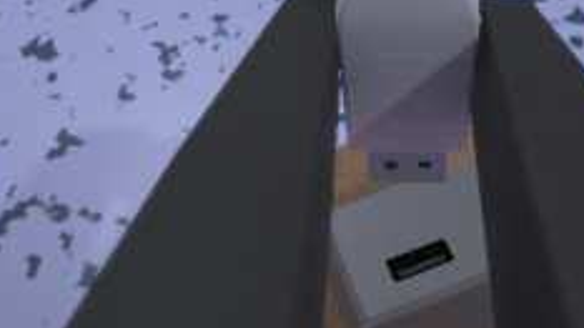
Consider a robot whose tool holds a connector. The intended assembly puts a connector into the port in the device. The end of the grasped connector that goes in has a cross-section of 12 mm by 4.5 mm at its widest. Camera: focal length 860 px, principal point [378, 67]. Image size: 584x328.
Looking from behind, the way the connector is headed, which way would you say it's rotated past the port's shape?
Clockwise.

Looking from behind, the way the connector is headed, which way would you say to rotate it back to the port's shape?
Counterclockwise.

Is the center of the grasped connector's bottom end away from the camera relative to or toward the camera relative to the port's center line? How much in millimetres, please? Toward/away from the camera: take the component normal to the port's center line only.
toward, 1.1 mm

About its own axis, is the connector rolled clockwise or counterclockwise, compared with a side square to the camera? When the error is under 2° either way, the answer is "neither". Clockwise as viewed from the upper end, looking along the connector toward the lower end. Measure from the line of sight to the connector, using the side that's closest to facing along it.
neither

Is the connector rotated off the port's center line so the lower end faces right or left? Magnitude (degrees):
0.0°

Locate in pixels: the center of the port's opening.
[419, 260]

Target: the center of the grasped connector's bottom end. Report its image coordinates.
[407, 171]

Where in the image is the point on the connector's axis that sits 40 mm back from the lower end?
[407, 3]

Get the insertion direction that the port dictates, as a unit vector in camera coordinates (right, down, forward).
[0.03, 0.62, 0.79]

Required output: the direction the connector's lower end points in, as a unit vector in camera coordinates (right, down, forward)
[0.03, 0.62, 0.79]

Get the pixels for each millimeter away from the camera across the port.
4.8

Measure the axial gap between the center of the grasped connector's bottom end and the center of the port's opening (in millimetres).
34.2 mm

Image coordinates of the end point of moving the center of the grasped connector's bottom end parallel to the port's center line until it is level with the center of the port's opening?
[407, 265]

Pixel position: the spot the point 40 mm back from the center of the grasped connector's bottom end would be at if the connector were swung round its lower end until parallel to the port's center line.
[407, 3]

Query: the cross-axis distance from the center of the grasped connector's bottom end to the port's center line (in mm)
2.5 mm
